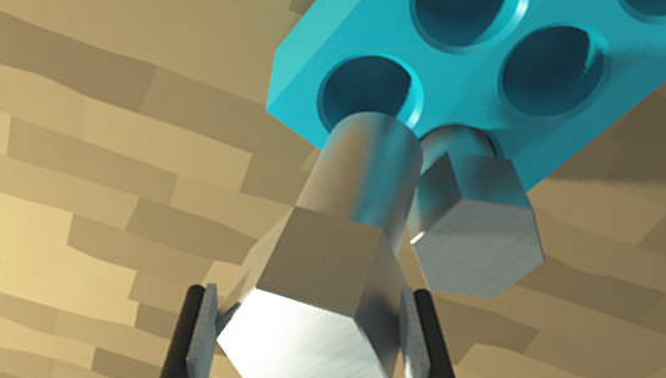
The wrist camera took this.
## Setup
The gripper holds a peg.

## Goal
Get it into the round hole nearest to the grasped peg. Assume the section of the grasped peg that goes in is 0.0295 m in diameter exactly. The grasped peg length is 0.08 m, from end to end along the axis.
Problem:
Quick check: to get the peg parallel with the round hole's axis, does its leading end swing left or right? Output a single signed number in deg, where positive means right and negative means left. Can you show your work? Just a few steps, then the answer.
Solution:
Leading end at (375, 150)
50 mm back along its center line: (333, 260)
If it were straight, that would be at (389, 256)
The difference has a component of 56.4 px left
At about 4.08 px/mm, that's 56.4 / 4.08 = 13.8 mm
Its tail end leans asin(13.8 / 50) = 16° that way, so its leading end points right
Answer: -16

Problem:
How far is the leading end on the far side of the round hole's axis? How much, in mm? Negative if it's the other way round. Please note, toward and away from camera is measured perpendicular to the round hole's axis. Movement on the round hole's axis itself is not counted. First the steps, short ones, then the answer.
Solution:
Leading end at (375, 150), round hole at (369, 102)
Gap along the axis ≈ 27.9 mm
Pushed straight in, it lands at (370, 108)
Its miss has a component of 6.3 px farther from the camera
Scale that way ≈ 2.64 px/mm
Offset = 6.3 / 2.64 = 2.4 mm
Answer: 2.4

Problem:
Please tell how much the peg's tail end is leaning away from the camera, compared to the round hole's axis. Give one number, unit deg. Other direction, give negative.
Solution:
1

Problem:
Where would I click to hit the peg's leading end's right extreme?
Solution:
(417, 151)

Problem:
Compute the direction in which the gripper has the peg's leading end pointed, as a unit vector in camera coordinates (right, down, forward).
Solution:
[0.31, -0.61, 0.73]
